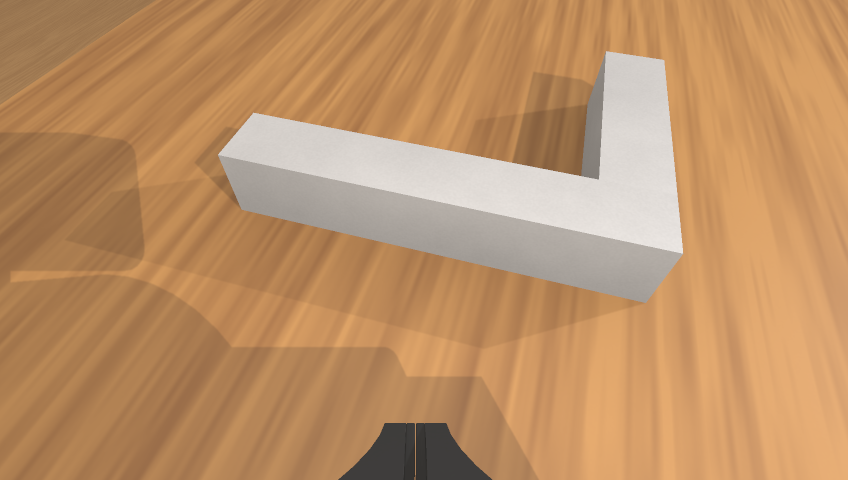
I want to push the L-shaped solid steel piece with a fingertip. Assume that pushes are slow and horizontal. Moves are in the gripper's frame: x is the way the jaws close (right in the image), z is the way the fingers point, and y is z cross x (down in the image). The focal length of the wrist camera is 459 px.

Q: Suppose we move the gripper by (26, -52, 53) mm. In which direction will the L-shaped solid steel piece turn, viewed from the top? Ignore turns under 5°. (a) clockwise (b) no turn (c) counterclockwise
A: b

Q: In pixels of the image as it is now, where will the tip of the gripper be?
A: (499, 193)

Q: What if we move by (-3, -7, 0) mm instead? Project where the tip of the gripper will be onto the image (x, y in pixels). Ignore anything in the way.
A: (401, 409)
